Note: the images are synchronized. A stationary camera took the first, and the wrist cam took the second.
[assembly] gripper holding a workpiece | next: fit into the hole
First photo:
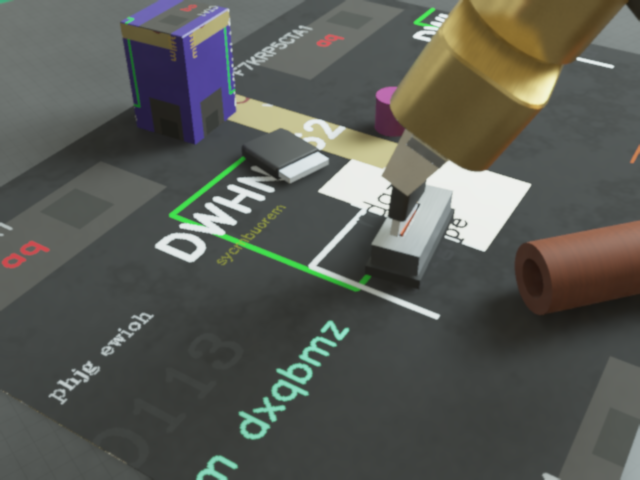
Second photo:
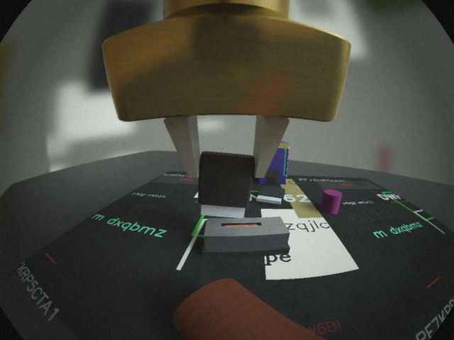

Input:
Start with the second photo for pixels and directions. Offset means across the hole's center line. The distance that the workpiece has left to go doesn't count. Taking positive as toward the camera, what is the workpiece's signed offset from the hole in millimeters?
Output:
+2.6 mm
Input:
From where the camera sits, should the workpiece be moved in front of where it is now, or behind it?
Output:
behind
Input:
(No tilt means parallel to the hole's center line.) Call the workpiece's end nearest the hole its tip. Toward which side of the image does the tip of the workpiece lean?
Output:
Left
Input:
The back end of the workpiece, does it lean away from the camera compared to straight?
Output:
No
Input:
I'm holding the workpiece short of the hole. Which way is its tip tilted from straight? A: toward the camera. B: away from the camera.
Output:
B
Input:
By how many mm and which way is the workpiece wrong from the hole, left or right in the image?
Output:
15.6 mm left
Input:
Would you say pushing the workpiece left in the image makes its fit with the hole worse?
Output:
Yes
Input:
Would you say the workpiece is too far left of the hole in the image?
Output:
Yes
